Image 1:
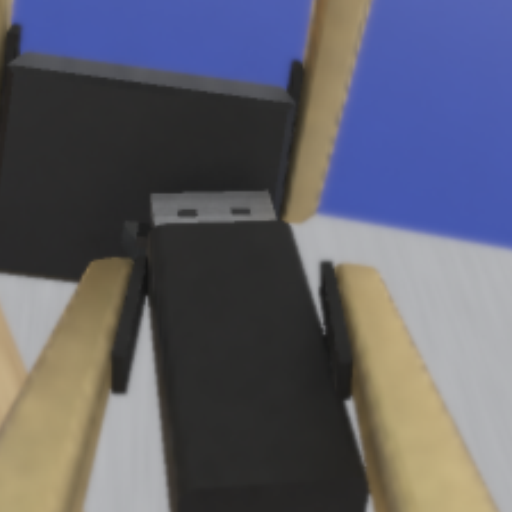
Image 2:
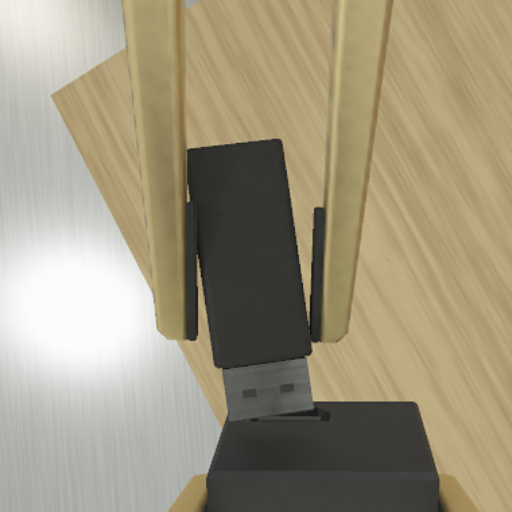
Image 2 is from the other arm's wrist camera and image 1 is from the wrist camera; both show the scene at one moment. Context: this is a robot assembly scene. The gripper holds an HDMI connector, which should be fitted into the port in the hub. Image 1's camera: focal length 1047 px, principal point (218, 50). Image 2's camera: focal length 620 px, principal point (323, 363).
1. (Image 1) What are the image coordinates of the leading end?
(208, 206)

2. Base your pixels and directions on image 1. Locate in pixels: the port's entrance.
(180, 249)

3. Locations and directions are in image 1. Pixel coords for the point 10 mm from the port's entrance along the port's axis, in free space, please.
(181, 275)

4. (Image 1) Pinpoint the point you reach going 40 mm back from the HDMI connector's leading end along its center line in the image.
(264, 484)

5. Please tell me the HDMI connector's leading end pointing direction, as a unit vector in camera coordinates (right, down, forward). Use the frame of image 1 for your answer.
[-0.13, -0.47, 0.88]

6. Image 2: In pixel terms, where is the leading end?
(272, 415)

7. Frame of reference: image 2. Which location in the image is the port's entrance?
(289, 414)

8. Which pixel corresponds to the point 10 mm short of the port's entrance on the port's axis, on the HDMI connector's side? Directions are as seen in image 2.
(287, 362)

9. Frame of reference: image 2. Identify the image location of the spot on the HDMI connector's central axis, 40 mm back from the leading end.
(237, 177)

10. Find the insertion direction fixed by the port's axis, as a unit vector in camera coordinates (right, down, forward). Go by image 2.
[0.00, 0.92, 0.38]

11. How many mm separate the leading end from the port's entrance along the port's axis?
3 mm

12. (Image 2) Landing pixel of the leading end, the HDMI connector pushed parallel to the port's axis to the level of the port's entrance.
(272, 431)

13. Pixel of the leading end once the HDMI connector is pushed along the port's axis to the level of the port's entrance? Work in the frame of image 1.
(207, 199)

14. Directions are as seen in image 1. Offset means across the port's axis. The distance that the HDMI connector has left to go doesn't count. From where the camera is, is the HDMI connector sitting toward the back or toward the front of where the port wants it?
front

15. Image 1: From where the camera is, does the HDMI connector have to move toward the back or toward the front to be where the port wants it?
back

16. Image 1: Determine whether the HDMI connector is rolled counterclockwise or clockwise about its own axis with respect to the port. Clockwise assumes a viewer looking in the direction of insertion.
counterclockwise

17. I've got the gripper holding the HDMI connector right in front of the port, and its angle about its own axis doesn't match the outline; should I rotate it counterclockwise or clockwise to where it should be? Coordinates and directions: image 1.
Rotate it 7° clockwise.

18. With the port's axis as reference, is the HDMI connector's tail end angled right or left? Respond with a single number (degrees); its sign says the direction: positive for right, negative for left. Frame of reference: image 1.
4

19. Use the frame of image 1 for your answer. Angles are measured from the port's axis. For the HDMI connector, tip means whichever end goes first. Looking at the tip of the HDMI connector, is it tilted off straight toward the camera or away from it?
Toward

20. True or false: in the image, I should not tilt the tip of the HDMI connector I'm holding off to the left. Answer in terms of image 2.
False

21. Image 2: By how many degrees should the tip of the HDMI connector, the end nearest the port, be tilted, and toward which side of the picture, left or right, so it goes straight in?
6° to the left
